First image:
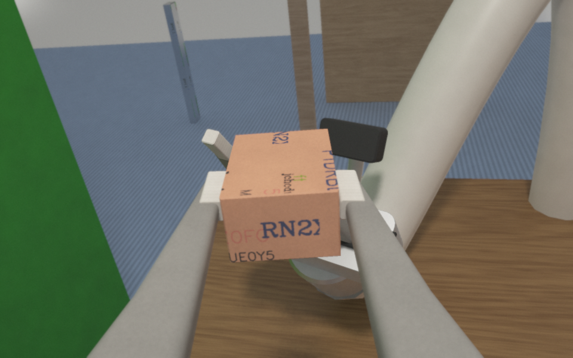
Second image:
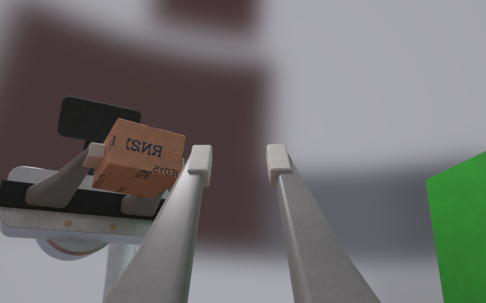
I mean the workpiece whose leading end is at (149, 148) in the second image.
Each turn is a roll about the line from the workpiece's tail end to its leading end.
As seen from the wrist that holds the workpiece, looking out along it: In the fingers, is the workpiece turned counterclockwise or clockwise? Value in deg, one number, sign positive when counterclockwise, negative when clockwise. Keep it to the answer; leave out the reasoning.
4
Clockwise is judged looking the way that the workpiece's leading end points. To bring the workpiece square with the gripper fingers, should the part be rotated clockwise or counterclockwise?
Clockwise
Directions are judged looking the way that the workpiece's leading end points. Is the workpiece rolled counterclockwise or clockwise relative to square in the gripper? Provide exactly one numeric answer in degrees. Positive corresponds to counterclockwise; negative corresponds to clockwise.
4
